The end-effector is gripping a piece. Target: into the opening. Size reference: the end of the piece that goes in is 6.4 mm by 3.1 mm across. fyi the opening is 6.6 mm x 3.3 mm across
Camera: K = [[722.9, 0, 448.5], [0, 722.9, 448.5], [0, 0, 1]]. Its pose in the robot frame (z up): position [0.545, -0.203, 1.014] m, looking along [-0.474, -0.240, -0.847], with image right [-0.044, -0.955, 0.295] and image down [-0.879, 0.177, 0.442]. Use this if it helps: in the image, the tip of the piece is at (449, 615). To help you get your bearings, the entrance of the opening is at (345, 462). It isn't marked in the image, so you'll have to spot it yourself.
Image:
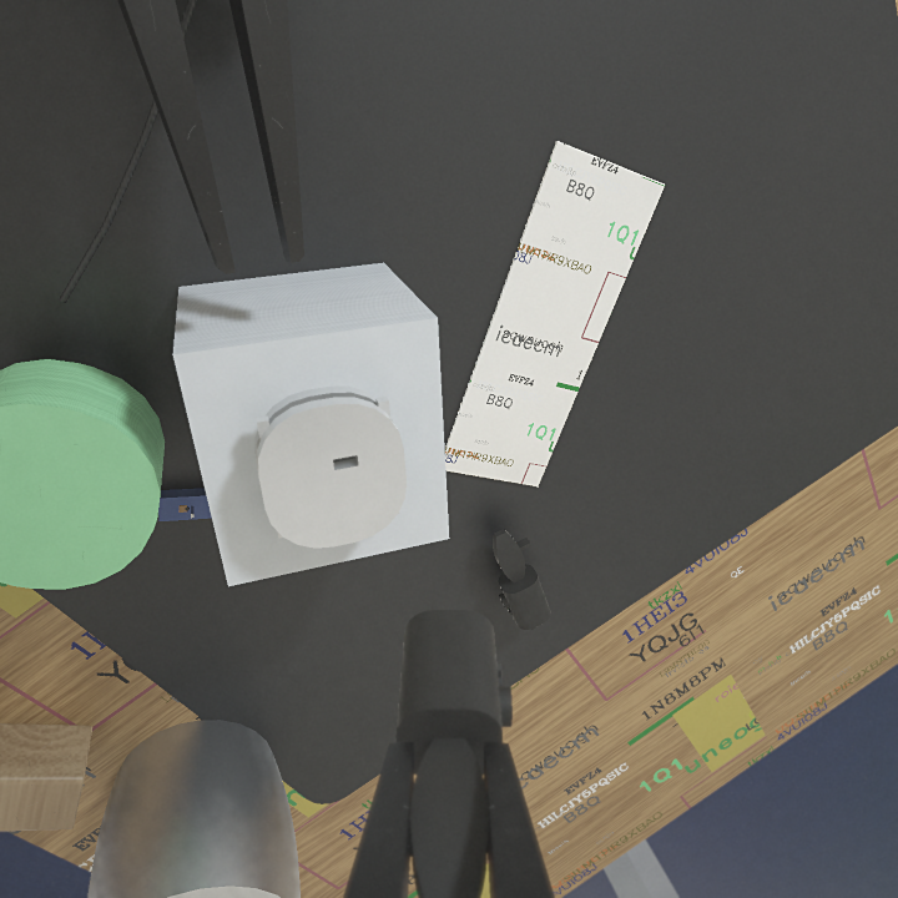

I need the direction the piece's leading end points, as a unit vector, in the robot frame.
[-0.03, -0.29, -0.96]
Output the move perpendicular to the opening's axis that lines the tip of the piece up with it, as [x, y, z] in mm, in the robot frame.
[4.1, 9.4, 0.0]
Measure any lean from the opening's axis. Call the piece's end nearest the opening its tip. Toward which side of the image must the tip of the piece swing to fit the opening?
Left
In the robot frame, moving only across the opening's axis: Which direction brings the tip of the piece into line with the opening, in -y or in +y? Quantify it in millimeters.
+y, 9.4 mm
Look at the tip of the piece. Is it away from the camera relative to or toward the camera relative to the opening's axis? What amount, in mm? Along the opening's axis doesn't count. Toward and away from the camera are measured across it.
away, 6.3 mm
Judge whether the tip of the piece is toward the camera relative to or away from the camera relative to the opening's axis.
away
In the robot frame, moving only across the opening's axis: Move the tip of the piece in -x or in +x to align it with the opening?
+x
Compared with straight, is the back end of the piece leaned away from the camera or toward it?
Toward the camera
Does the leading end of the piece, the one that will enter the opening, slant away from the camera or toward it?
away
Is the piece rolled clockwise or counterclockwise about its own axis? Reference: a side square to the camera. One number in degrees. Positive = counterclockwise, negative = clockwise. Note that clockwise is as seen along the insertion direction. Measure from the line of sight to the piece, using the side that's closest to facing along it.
0
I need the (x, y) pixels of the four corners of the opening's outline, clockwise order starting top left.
(332, 459), (357, 455), (358, 465), (334, 470)
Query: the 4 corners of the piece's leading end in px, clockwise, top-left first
(437, 610), (461, 610), (461, 620), (437, 620)
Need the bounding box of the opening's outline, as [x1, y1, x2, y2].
[332, 455, 358, 470]
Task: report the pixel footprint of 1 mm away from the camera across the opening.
3.3
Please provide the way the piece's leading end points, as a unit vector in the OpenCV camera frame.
[0.00, -0.45, 0.89]
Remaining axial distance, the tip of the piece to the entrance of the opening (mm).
62.5 mm
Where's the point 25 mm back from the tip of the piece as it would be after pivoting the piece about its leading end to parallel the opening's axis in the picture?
(492, 709)
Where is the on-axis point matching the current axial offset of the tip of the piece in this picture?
(402, 610)
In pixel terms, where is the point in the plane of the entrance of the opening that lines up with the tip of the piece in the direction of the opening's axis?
(381, 469)
